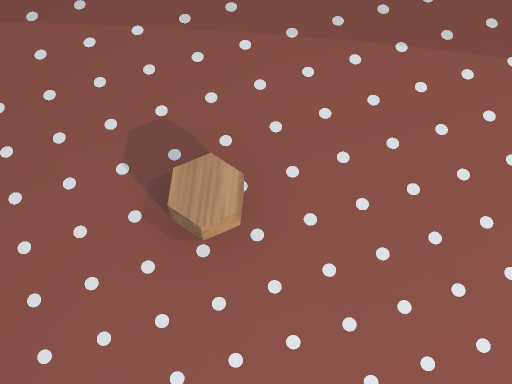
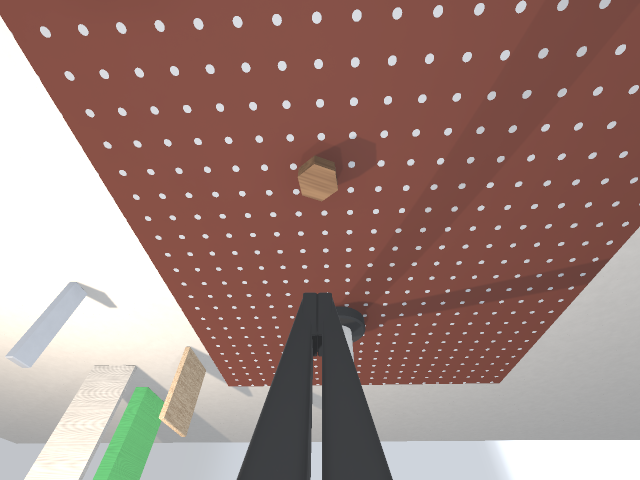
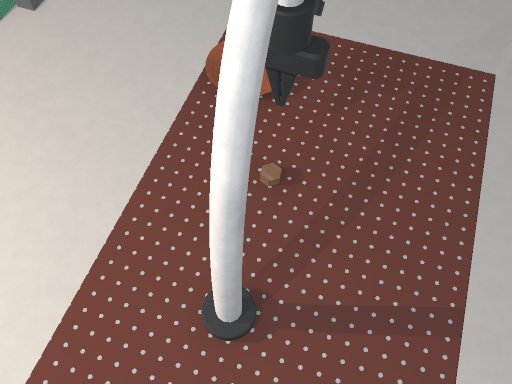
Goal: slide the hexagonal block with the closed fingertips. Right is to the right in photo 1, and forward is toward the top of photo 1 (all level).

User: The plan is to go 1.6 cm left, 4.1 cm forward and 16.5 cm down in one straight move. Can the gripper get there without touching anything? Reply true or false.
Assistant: true
